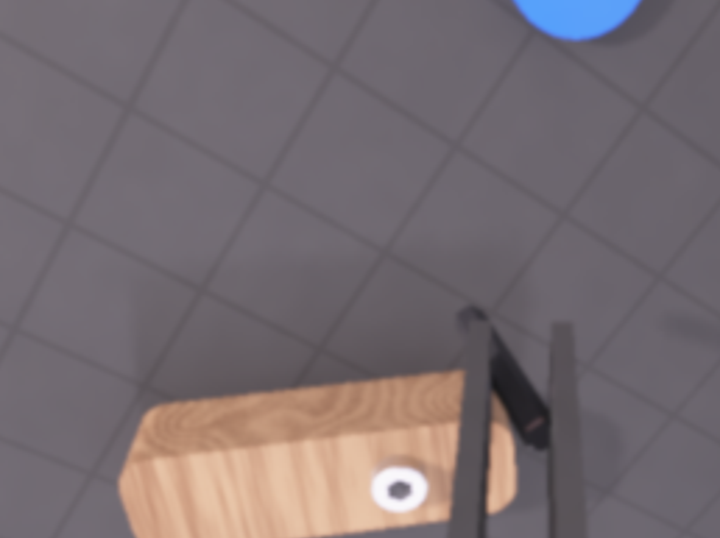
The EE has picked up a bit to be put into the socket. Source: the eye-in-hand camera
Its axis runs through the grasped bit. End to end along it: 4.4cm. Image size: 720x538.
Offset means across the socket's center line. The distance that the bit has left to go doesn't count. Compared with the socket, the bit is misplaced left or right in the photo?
Right
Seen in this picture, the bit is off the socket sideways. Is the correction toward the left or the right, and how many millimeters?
Toward the left, 16.3 mm
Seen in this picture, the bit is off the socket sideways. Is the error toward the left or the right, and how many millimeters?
Toward the right, 16.3 mm
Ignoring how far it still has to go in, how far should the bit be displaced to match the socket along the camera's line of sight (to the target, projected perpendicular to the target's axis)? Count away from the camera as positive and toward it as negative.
+43.2 mm
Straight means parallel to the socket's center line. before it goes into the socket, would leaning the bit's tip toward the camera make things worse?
no
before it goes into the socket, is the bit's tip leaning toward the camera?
no
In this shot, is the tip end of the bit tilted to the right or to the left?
It's tilted to the left.
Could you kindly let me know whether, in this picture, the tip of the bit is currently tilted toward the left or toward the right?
The tip is tilted toward the left.
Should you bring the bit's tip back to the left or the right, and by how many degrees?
The right, 9°
